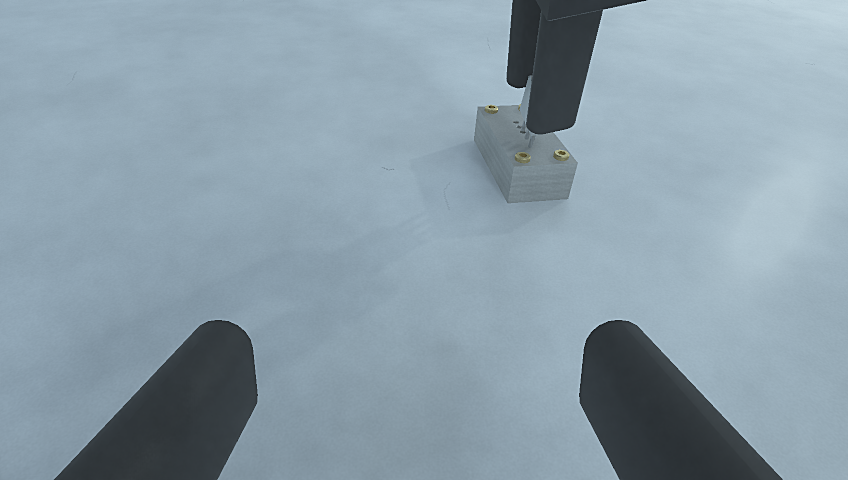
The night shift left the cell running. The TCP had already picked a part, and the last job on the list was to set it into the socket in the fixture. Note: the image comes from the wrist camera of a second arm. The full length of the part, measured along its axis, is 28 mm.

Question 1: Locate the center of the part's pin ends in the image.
(526, 138)

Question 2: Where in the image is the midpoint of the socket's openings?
(519, 126)

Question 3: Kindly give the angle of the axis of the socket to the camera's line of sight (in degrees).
64°

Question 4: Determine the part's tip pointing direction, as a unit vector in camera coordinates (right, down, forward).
[-0.05, 0.54, 0.84]

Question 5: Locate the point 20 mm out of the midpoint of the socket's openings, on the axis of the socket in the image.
(526, 85)

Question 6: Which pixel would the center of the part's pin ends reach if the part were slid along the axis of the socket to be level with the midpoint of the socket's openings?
(525, 142)

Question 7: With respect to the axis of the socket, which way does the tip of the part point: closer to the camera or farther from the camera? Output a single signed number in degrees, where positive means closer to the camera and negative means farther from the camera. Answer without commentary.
-17

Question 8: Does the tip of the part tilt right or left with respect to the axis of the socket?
Left

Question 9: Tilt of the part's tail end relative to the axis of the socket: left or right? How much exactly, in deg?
Right, 5°

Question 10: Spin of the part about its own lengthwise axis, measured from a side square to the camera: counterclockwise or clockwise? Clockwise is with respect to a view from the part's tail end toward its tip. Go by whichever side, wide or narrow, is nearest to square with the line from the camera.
Counterclockwise

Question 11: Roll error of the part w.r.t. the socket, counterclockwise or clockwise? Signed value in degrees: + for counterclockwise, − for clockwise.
2

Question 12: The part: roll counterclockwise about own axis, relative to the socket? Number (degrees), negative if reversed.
2

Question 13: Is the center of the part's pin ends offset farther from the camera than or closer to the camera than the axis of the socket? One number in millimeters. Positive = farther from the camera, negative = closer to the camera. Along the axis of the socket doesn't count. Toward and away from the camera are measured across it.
-14

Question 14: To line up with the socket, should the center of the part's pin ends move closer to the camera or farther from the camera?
Farther
